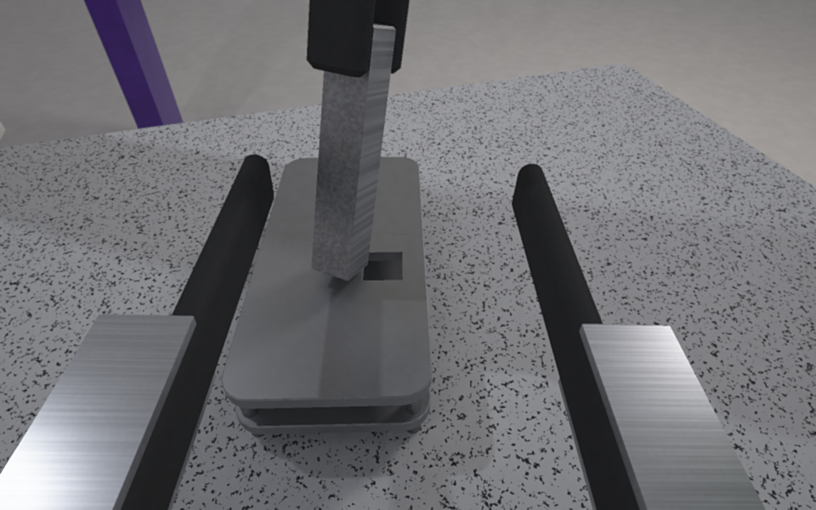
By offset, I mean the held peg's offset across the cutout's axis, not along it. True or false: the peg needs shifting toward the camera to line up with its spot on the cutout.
False
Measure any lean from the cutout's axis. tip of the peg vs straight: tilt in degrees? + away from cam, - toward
-16°
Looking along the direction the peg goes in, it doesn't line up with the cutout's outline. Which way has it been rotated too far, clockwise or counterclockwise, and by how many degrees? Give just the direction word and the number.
clockwise 25
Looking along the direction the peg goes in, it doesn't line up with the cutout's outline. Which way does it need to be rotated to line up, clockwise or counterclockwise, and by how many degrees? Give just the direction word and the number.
counterclockwise 25
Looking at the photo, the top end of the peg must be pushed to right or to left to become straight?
left
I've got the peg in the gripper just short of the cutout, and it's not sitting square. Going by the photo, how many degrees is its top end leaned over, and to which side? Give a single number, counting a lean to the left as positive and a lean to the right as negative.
-11°
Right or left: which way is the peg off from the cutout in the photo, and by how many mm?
Left, 14.3 mm
